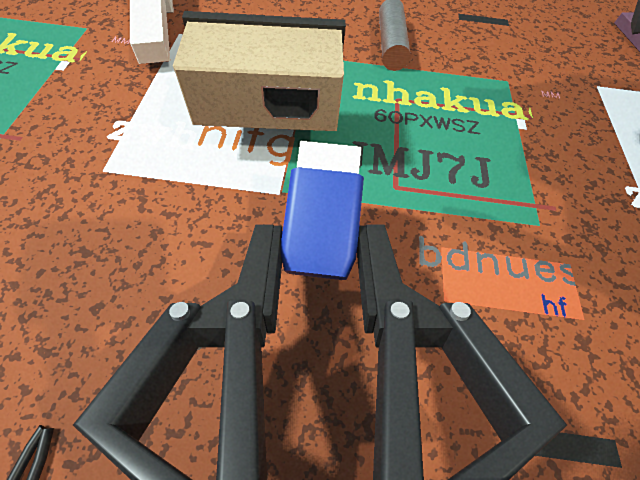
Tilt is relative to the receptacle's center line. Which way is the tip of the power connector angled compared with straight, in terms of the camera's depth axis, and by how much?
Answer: Toward the camera, 19°
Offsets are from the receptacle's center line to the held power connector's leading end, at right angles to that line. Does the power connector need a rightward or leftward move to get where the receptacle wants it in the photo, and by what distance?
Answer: Leftward, 14.6 mm
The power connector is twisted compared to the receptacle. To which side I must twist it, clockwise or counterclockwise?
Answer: Clockwise
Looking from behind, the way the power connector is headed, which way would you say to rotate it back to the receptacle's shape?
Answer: Clockwise.
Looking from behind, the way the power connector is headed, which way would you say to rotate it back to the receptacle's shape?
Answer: Clockwise.
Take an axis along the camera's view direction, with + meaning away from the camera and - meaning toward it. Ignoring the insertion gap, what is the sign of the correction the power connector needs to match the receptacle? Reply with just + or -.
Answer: +
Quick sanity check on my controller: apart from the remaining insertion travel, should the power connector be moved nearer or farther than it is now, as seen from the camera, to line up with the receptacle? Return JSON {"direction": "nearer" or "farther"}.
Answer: {"direction": "farther"}
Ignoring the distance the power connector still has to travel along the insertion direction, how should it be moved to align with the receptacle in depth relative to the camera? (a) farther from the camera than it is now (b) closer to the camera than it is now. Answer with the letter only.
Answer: a
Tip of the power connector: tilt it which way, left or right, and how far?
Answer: 6° to the left
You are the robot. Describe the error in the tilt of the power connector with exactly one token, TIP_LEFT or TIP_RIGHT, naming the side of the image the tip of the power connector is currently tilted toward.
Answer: TIP_RIGHT
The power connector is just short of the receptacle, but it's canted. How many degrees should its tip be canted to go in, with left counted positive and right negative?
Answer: +6°
